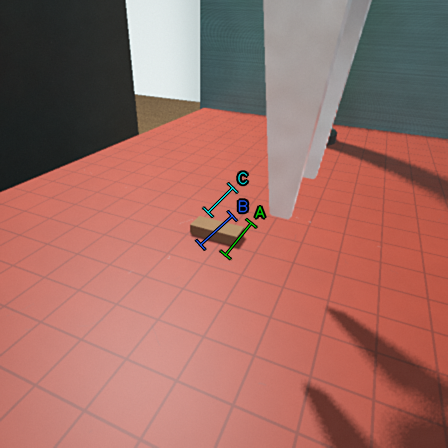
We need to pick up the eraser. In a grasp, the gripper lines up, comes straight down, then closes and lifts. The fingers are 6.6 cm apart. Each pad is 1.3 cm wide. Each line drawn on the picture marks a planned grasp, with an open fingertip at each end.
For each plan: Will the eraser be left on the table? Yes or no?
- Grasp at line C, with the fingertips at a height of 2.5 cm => Yes
